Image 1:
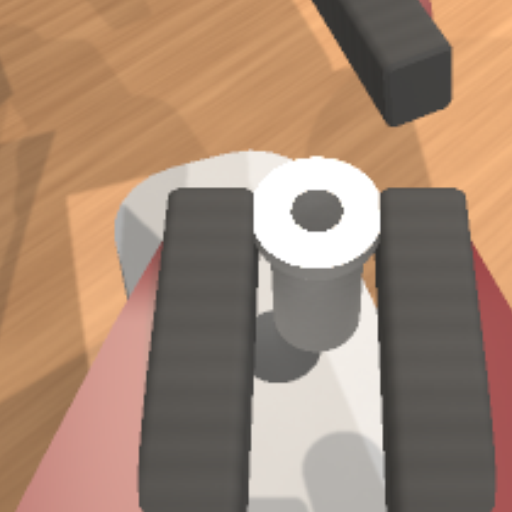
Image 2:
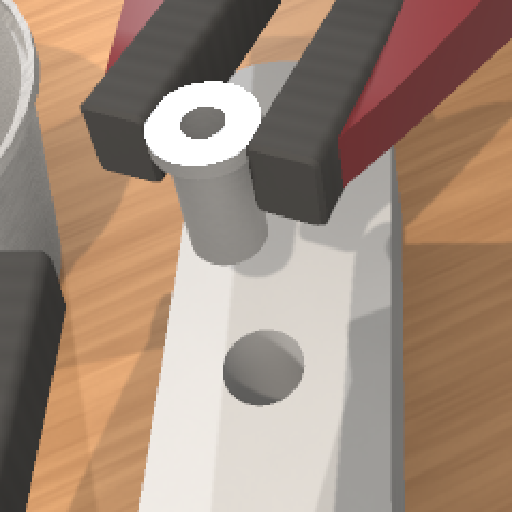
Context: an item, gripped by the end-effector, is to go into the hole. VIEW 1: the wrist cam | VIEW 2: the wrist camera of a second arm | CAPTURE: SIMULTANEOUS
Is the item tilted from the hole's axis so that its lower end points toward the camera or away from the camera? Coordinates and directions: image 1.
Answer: Away
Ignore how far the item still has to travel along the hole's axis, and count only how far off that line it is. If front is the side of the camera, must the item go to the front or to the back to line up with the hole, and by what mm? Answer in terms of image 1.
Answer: To the back, 7.1 mm.
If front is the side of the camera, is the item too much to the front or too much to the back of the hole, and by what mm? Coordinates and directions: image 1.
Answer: Too much to the front, 7.1 mm.
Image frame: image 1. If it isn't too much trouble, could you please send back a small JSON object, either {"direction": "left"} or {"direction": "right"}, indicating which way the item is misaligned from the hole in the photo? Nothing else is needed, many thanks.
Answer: {"direction": "right"}
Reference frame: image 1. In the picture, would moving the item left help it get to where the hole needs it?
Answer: Yes
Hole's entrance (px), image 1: [279, 345]
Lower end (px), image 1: [316, 312]
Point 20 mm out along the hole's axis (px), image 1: [274, 236]
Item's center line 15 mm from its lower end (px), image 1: [316, 228]
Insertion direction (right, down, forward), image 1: [0.00, 0.75, 0.66]
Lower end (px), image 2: [229, 233]
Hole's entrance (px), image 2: [263, 366]
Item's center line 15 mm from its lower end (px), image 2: [207, 141]
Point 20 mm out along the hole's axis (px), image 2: [233, 279]
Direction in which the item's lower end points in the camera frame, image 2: [0.09, 0.71, 0.70]
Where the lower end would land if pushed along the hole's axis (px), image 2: [253, 307]
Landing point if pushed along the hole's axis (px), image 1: [317, 399]
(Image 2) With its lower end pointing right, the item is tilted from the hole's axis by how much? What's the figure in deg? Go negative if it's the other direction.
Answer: -3
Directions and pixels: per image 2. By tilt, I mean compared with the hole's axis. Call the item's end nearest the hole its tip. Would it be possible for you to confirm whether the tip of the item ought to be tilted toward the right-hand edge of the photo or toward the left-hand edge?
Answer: It ought to be tilted toward the right-hand edge.
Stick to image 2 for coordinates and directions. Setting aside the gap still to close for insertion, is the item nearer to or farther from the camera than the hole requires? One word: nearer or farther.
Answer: farther
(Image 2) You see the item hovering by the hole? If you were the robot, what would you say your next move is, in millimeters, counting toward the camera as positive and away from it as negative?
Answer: +8.2 mm
